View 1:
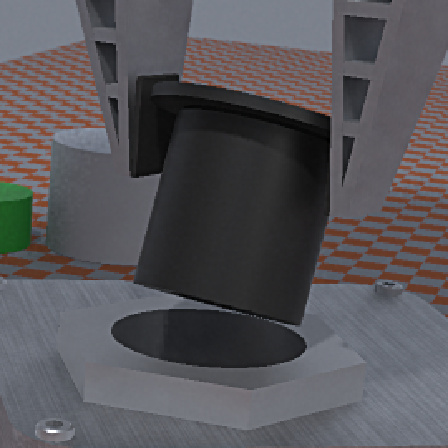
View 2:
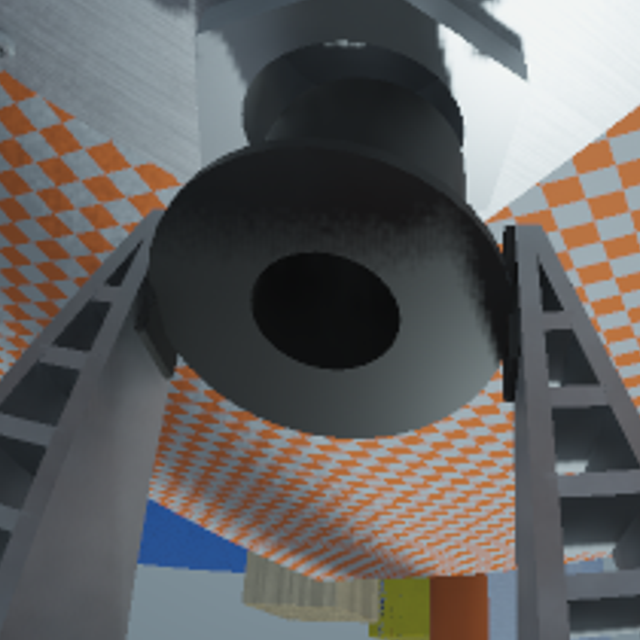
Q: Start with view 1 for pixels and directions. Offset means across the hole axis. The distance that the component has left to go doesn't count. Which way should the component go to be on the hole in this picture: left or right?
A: left
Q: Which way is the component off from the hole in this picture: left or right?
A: right
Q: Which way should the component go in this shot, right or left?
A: It should go left.
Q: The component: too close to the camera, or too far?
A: Too close
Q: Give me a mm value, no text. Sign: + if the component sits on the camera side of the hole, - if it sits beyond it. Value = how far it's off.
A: 2.5
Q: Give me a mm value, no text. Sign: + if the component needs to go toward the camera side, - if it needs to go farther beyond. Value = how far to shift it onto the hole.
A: -2.5
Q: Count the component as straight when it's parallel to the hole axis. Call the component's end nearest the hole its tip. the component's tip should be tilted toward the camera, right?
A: no
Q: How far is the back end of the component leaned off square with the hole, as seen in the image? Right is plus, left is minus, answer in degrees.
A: 9.7°
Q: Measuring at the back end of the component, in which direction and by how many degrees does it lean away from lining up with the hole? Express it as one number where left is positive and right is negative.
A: -9.7°
